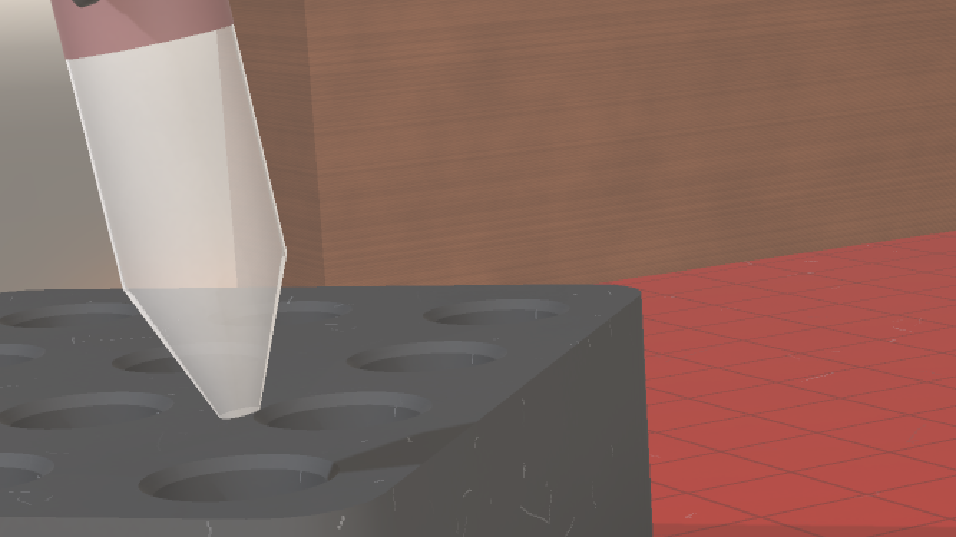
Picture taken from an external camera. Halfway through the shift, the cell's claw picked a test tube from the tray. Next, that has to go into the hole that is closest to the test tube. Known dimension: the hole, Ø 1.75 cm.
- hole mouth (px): [239, 476]
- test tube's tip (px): [239, 412]
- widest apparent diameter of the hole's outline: 176 px
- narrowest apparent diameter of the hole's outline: 39 px
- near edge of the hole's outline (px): [241, 497]
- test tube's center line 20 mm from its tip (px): [192, 215]
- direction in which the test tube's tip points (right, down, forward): [0.19, 0.95, 0.23]
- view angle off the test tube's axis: 79°
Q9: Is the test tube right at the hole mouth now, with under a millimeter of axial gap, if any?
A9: no
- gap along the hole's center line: 7.3 mm
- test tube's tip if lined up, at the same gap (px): [233, 405]
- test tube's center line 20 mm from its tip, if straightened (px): [222, 210]
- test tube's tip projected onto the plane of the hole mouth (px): [245, 484]
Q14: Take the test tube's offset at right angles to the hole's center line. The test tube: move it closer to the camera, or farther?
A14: Farther
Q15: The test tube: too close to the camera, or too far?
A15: Too close
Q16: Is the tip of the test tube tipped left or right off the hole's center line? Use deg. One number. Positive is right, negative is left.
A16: 9
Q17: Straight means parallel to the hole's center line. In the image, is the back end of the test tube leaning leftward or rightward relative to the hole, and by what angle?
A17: Leftward, 9°
